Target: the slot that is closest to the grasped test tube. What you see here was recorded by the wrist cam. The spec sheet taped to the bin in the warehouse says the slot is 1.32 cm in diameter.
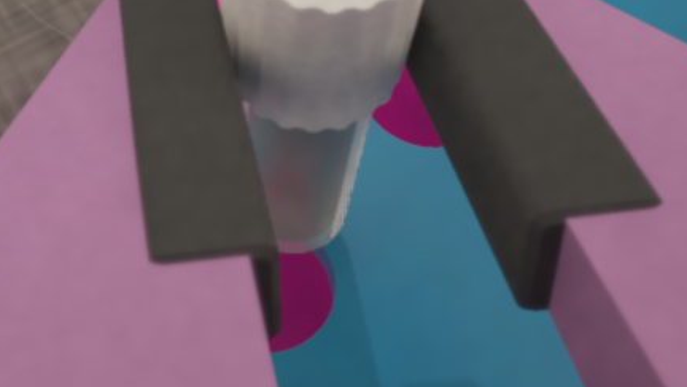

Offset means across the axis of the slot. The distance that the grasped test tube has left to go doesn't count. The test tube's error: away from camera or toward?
Away from the camera.

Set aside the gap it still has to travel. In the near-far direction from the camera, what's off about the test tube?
It's too far from the camera.

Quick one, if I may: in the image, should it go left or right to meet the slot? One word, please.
left

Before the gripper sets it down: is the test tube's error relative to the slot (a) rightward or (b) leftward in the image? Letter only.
a
